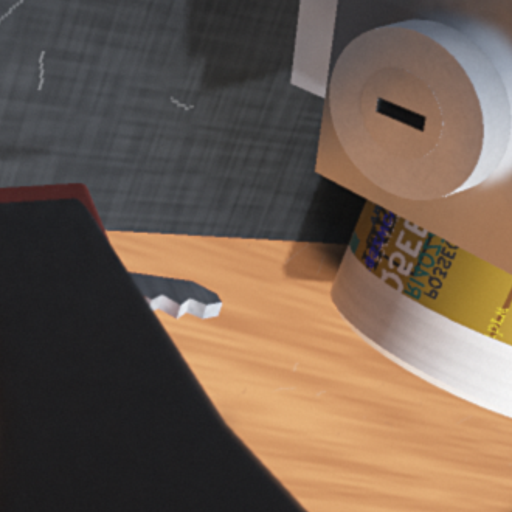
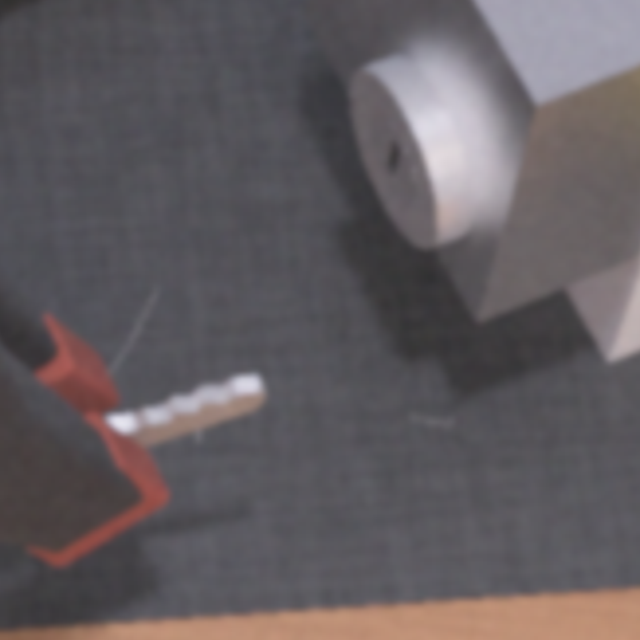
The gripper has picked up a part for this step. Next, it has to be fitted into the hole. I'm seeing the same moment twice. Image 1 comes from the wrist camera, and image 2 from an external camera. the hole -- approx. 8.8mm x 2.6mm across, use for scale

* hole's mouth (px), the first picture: [400, 114]
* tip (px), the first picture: [217, 304]
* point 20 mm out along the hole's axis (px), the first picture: [302, 143]
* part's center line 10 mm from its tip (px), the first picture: [154, 295]
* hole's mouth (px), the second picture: [393, 159]
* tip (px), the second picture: [261, 386]
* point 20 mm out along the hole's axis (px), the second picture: [269, 207]
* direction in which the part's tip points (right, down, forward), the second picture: [0.92, -0.32, -0.23]
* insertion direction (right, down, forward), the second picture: [0.90, -0.35, 0.24]
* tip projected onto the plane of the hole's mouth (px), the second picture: [471, 301]
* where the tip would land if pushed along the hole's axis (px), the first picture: [374, 247]

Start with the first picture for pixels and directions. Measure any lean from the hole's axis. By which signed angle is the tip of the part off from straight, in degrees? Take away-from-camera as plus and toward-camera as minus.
-10°

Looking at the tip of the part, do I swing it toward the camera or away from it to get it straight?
Away

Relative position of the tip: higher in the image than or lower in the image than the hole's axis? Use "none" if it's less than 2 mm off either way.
lower

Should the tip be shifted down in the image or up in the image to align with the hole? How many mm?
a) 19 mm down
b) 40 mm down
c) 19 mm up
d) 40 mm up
c

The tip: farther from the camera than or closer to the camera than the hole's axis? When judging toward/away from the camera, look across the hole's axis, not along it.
farther

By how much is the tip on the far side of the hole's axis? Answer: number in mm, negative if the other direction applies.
+17

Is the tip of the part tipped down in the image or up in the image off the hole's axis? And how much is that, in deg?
down, 26°

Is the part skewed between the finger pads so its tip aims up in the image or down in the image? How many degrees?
down, 13°
